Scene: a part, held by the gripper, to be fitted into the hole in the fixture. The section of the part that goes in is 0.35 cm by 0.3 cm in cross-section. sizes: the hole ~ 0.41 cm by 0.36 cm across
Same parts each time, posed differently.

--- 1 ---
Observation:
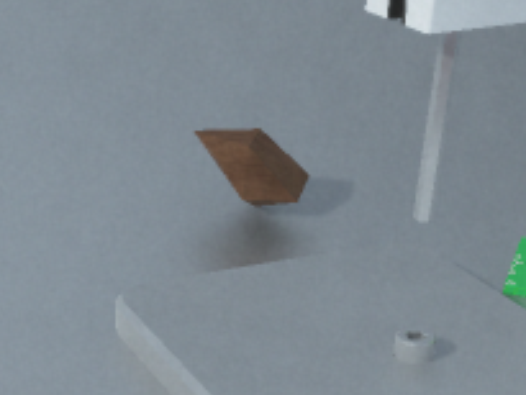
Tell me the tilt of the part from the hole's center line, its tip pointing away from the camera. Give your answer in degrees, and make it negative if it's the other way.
-1.5
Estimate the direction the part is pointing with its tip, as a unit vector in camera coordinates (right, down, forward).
[-0.08, 0.85, 0.53]

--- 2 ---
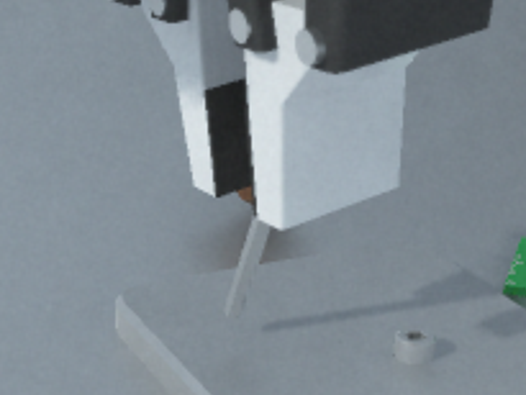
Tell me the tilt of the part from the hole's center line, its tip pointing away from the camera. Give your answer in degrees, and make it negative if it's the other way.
22.8
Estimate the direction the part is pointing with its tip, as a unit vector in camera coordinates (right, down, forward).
[-0.23, 0.53, 0.81]

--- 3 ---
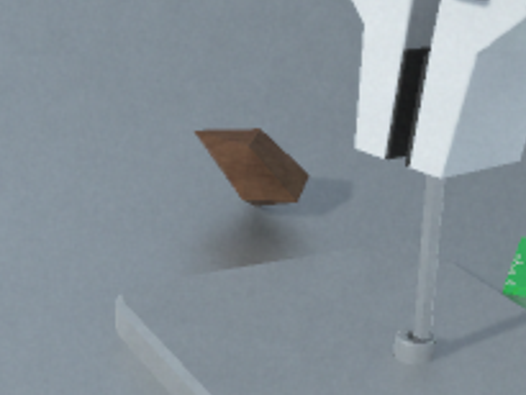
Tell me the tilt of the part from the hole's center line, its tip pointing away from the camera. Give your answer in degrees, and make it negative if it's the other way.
1.1
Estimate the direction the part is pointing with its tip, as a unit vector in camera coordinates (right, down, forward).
[0.00, 0.83, 0.56]

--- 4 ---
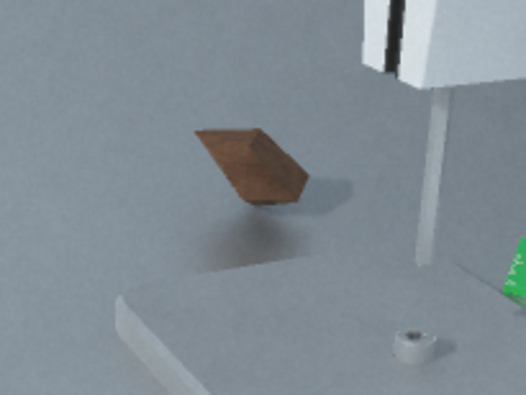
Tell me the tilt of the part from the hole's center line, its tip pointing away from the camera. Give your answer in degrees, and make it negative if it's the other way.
0.0
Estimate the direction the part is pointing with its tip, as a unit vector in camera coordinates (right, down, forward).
[-0.03, 0.84, 0.54]

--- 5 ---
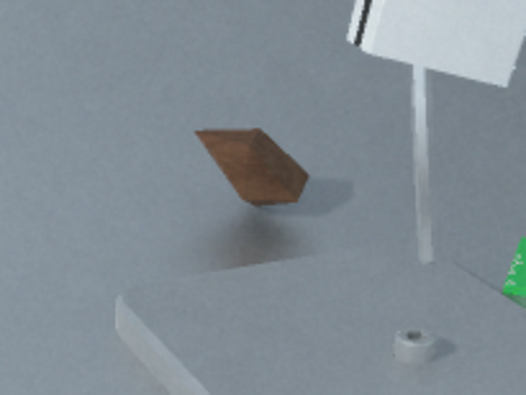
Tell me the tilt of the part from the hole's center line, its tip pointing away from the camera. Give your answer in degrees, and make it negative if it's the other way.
-2.0
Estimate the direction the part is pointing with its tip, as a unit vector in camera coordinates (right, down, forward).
[0.11, 0.86, 0.49]

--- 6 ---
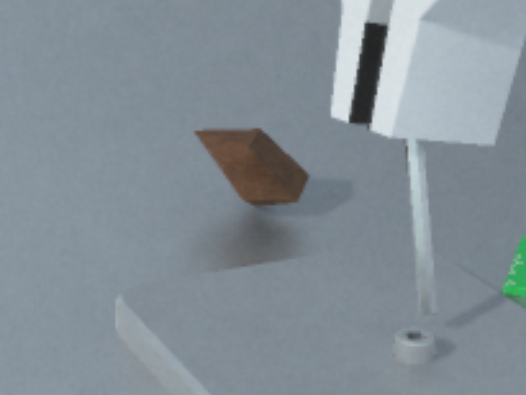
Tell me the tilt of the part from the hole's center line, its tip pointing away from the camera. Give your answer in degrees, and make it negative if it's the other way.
-11.1
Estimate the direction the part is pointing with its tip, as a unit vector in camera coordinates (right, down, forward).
[0.13, 0.93, 0.34]

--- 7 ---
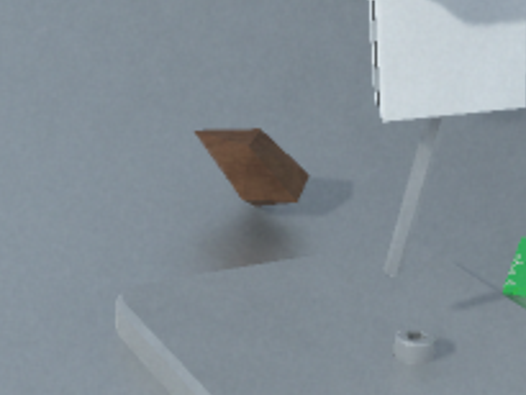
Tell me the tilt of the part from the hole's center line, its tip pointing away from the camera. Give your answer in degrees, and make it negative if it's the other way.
3.9
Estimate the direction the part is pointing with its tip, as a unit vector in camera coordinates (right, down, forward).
[-0.19, 0.77, 0.61]

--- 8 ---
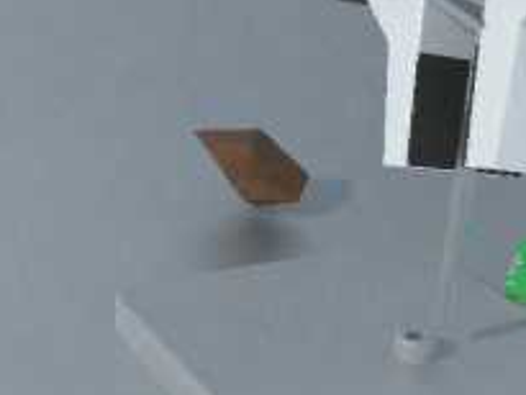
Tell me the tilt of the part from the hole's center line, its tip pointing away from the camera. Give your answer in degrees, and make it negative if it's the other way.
20.5
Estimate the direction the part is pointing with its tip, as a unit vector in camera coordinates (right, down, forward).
[0.01, 0.60, 0.80]
